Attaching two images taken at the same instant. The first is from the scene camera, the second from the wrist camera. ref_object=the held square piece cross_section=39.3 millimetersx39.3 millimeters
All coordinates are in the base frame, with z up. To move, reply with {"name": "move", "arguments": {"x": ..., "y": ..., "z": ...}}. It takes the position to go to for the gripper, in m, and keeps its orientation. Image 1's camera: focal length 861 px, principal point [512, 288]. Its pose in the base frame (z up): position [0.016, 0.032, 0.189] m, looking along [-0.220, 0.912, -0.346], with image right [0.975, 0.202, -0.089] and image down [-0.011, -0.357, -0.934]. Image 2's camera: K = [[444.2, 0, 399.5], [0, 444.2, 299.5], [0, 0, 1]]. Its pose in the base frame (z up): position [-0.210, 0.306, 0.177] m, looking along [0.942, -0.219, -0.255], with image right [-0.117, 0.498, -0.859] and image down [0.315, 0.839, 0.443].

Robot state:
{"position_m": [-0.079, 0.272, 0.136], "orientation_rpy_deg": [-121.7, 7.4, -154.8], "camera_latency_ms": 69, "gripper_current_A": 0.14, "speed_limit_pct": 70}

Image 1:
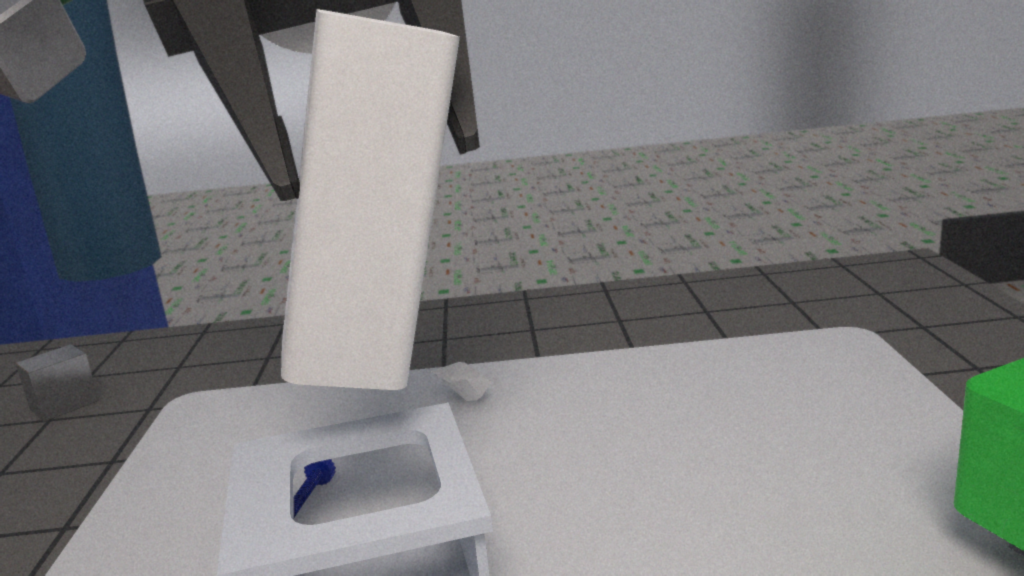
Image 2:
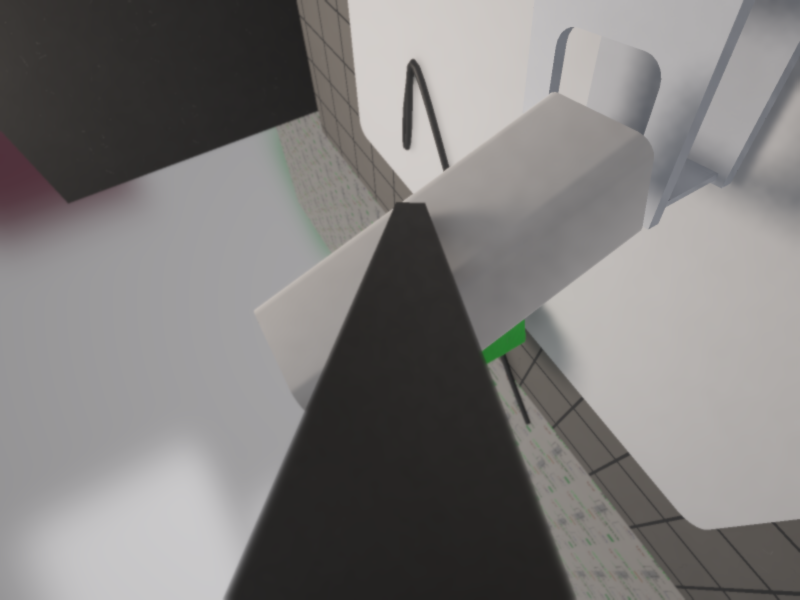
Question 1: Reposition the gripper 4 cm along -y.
{"name": "move", "arguments": {"x": -0.079, "y": 0.232, "z": 0.136}}
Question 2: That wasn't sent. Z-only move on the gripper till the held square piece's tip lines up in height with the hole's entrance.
{"name": "move", "arguments": {"x": -0.079, "y": 0.272, "z": 0.109}}
